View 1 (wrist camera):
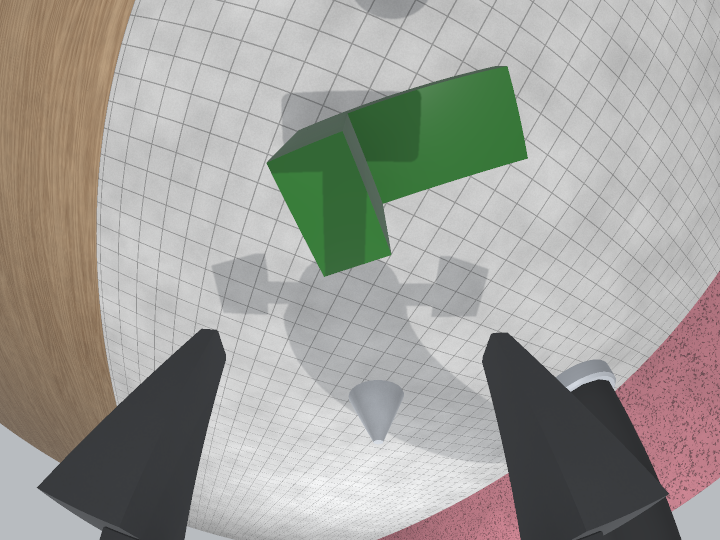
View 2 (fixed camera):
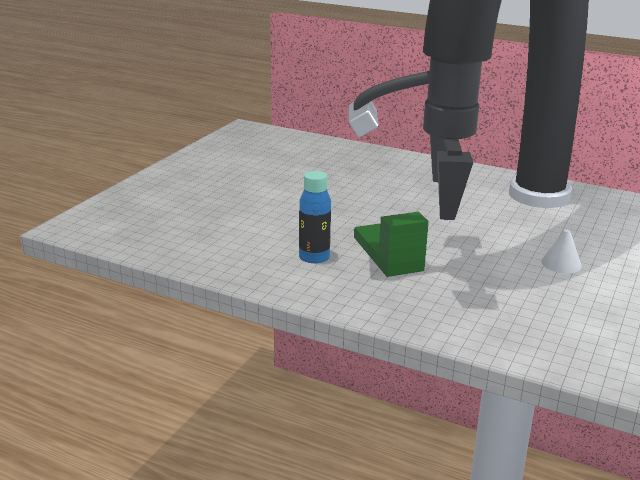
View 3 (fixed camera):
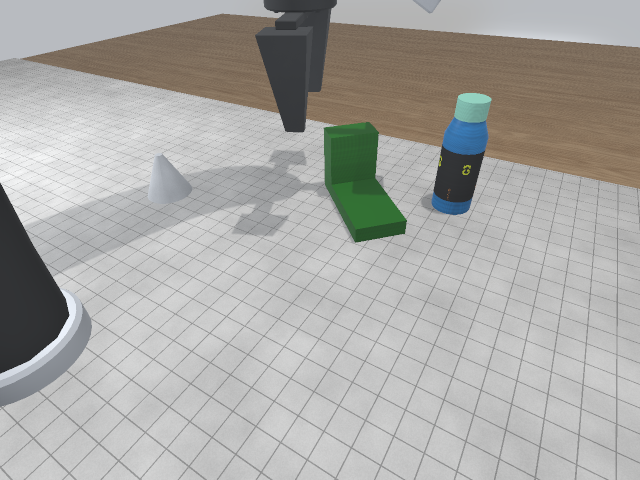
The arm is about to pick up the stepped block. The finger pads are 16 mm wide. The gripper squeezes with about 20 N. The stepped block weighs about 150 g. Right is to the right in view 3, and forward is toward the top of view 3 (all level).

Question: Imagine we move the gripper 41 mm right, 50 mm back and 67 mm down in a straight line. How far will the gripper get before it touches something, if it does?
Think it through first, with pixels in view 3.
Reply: Path of the gripper's tip: (305, 108) to (348, 192)
Height above the table: 92 mm to 26 mm
After 62 mm, a finger hits the stepped block at (349, 124).
Answer: About 62 mm
